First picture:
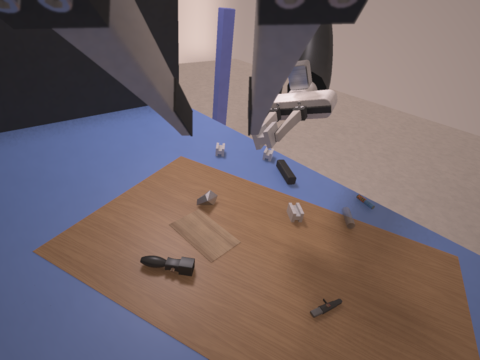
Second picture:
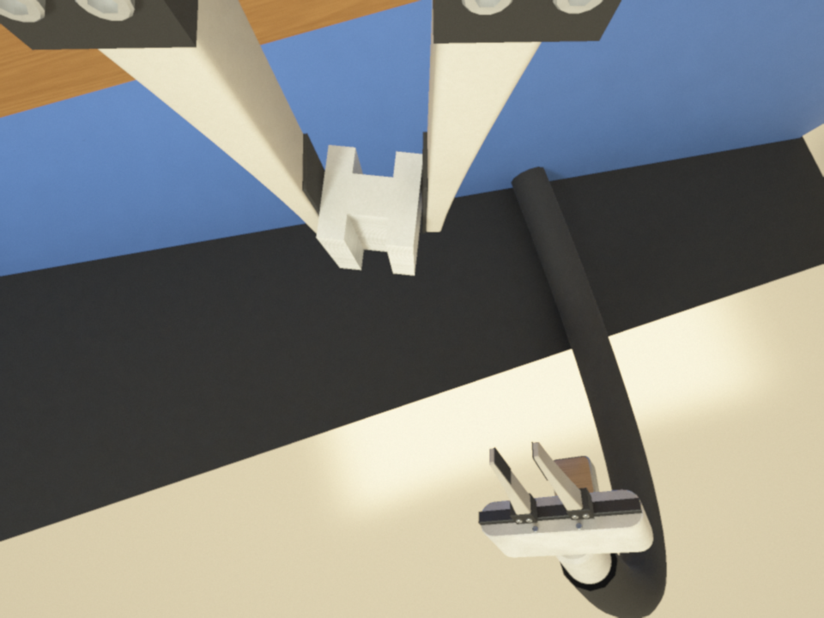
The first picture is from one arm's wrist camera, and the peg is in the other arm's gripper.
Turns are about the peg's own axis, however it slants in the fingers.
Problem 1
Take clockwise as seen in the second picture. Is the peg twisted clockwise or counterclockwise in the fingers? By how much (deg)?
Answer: clockwise, 7°
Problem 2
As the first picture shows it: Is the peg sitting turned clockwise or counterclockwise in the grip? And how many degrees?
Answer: counterclockwise, 7°
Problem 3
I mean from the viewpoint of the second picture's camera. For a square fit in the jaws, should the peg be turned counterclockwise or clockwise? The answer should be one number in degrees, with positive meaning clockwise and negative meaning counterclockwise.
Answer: -7
